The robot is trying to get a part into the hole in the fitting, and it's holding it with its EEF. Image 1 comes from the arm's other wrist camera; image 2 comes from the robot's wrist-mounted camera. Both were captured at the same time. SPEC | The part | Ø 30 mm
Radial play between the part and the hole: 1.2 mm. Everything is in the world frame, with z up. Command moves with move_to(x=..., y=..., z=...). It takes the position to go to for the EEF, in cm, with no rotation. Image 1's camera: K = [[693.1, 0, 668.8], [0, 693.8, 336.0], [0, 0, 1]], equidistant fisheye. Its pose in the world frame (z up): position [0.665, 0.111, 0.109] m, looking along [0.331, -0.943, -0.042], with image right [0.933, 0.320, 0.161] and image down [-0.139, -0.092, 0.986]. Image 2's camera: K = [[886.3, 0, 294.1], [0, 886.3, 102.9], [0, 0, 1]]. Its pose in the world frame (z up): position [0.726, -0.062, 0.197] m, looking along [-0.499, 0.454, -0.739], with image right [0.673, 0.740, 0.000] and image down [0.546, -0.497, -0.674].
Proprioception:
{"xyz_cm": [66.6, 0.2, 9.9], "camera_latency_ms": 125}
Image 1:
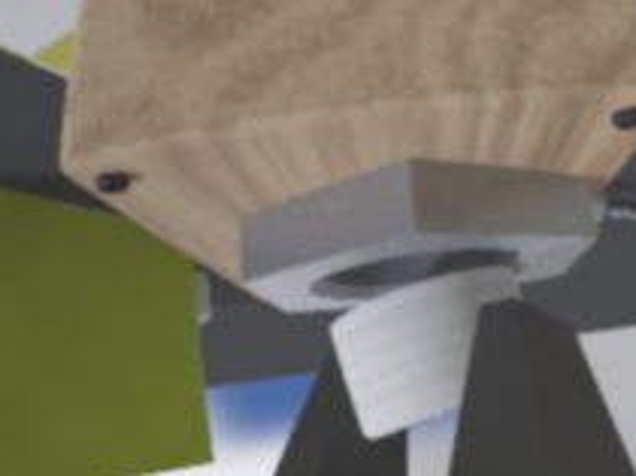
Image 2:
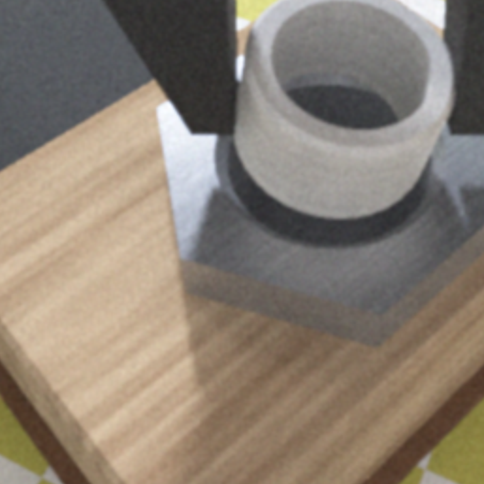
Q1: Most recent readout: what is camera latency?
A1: 125 ms
